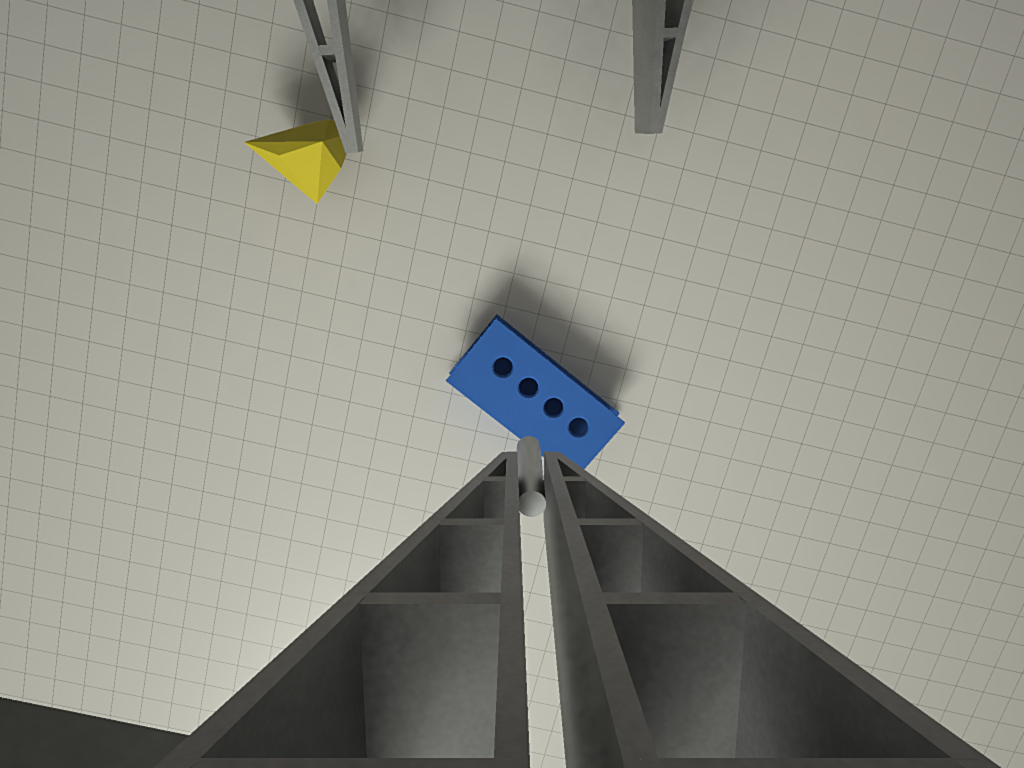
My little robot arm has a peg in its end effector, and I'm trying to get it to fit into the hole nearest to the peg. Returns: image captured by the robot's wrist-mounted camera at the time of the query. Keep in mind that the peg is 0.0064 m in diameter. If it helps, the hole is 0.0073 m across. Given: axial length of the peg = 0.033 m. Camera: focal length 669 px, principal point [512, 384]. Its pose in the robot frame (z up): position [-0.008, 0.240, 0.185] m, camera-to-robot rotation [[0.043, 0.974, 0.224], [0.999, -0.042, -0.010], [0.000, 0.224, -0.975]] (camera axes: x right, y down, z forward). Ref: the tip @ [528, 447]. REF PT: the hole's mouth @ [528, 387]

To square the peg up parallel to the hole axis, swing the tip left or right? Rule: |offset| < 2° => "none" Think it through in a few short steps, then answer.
Tip at [528, 447]
30 mm back along its center line: [531, 498]
If it were straight, that would be at [531, 489]
The difference has a component of 0.3 px left
At about 4.42 px/mm, that's 0.3 / 4.42 = 0.1 mm
Its back end leans asin(0.1 / 30) = 0° that way
Answer: none
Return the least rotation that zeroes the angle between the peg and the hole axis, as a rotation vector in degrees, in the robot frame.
[0, -4, 0]
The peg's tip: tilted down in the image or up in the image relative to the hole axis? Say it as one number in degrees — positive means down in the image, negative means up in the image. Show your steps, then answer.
Tip at [528, 447]
30 mm back along its center line: [531, 498]
If it were straight, that would be at [531, 489]
The difference has a component of 9.0 px down in the image
At about 4.15 px/mm, that's 9.0 / 4.15 = 2.2 mm
Its back end leans asin(2.2 / 30) = 4° that way, so its tip points up in the image
Answer: -4
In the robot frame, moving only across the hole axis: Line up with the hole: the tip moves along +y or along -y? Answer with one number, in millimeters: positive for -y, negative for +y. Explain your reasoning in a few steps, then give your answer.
Move right ≈ 1.7 mm, along [0.04, 1.00, 0.00]
Move down in the image ≈ 0.1 mm, along [1.00, -0.04, 0.00]
y: 1.7 × 1.0 + 0.1 × -0.04 = 1.7 mm
Answer: -1.7
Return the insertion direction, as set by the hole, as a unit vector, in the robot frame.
[0.00, 0.00, -1.00]
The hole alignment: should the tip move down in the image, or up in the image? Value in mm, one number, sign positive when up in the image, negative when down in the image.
-0.1
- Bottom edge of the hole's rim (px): [528, 396]
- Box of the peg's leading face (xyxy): [516, 436, 540, 458]
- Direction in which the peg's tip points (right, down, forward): [0.00, -0.29, 0.96]
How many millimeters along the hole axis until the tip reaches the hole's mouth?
Unclear from nearly end-on: roughly 59 to 85 mm. A look from the side would help.
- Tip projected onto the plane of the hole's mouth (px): [523, 387]
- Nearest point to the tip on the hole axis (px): [534, 447]
